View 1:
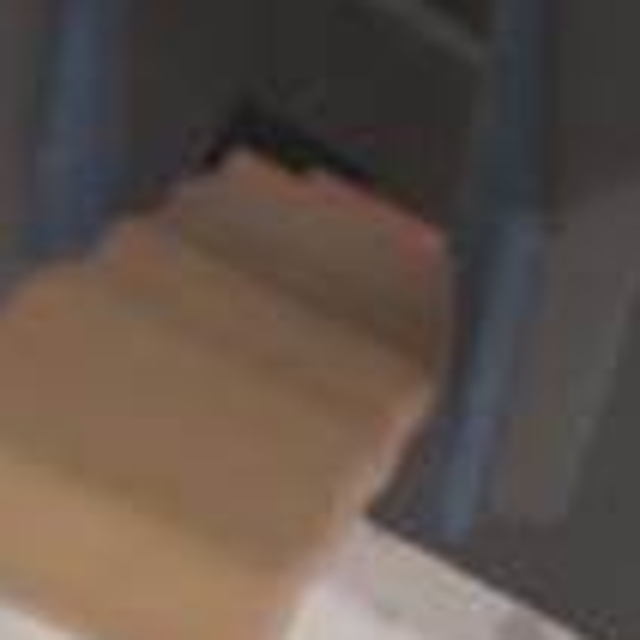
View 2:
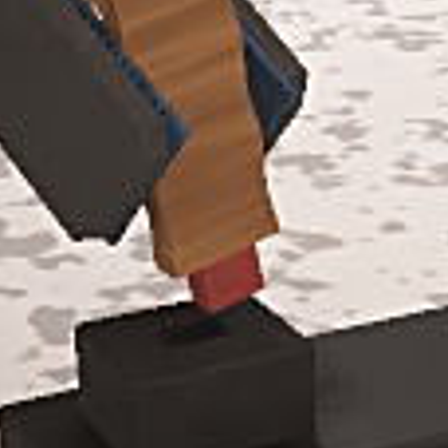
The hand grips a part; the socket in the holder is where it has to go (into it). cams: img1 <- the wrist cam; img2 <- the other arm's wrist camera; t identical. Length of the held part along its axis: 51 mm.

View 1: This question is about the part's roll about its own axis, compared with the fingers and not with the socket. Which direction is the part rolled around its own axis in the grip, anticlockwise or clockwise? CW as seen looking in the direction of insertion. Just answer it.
clockwise
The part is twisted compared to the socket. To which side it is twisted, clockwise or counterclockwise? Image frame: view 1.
Counterclockwise
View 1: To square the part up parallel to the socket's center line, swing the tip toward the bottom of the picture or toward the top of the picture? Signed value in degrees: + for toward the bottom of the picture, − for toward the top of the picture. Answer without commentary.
-5
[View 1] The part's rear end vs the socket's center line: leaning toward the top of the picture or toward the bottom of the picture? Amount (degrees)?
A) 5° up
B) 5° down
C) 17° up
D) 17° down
A
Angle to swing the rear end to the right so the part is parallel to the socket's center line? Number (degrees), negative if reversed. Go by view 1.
10
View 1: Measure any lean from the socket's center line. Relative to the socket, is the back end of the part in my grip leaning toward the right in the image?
No
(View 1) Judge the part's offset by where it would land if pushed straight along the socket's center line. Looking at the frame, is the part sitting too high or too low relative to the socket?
Too low
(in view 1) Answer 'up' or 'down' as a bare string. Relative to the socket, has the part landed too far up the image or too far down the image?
down
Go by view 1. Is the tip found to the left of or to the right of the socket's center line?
right
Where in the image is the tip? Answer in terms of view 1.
(366, 241)
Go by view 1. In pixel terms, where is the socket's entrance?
(285, 178)
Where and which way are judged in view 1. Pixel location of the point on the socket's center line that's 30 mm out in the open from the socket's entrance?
(272, 378)
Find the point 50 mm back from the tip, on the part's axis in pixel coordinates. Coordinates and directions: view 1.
(69, 540)
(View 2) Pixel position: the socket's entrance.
(192, 333)
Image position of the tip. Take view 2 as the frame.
(229, 295)
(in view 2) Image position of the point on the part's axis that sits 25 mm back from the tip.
(176, 60)
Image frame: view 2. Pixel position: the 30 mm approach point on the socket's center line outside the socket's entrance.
(181, 34)
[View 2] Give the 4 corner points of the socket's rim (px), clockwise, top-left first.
(151, 332), (215, 318), (233, 334), (168, 348)
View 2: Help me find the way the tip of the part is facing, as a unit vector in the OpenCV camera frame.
[0.15, 0.82, 0.56]
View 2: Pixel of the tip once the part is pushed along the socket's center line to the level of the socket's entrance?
(230, 325)
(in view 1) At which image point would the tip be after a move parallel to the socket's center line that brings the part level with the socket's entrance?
(365, 223)
